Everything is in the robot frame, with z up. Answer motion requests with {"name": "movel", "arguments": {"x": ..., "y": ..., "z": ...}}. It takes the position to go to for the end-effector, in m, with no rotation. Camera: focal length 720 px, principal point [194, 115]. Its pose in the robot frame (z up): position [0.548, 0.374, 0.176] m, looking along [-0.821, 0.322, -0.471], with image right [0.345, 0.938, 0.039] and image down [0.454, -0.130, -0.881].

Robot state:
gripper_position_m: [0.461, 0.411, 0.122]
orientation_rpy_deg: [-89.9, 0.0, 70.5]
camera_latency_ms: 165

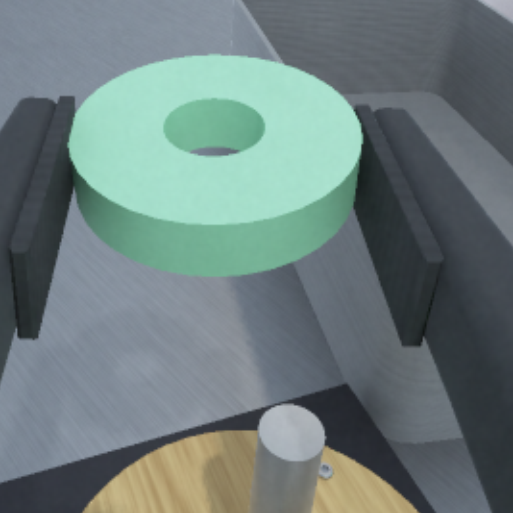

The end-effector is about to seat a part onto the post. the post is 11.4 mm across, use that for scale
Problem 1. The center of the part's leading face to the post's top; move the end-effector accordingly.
{"name": "movel", "arguments": {"x": 0.473, "y": 0.423, "z": 0.075}}
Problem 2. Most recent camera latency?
165 ms
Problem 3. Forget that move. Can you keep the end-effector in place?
{"name": "movel", "arguments": {"x": 0.461, "y": 0.411, "z": 0.122}}
